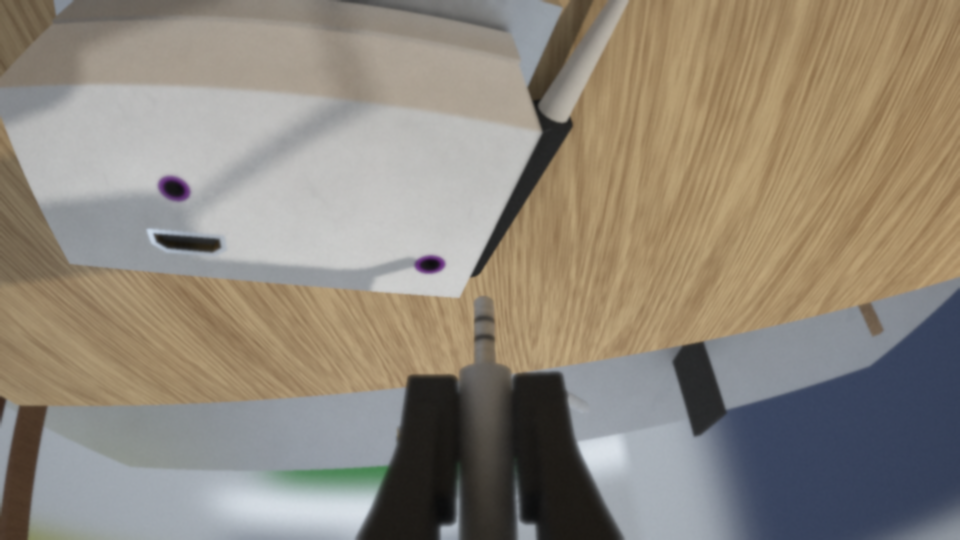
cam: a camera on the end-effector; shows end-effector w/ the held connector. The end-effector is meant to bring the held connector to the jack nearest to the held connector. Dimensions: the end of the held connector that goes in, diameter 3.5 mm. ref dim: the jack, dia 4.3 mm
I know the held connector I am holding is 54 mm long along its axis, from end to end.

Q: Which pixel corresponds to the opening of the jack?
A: (430, 264)
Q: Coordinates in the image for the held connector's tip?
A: (483, 299)
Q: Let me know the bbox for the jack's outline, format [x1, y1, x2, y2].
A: [419, 258, 440, 270]
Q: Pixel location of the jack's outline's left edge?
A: (419, 265)
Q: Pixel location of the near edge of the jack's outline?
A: (428, 258)
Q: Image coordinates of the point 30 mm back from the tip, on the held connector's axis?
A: (487, 470)
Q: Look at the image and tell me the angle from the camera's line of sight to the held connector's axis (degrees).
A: 59°
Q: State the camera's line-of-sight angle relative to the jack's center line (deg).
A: 54°
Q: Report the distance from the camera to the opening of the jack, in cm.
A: 9.6 cm
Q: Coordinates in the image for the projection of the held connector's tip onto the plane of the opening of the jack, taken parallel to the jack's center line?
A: (476, 243)
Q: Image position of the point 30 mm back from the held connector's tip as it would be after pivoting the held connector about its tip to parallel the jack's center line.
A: (506, 468)
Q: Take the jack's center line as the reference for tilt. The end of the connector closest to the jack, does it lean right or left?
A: It leans right.
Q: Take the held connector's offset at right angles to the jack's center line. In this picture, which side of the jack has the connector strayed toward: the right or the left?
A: It has strayed toward the right.
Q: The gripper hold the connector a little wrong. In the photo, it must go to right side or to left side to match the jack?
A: Left side
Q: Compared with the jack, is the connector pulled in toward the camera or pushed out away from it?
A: Pulled in
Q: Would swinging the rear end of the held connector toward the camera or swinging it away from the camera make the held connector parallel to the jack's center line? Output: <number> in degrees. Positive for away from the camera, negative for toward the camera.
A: 0
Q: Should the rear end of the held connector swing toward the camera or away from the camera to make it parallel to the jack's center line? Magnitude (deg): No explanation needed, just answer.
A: 0°
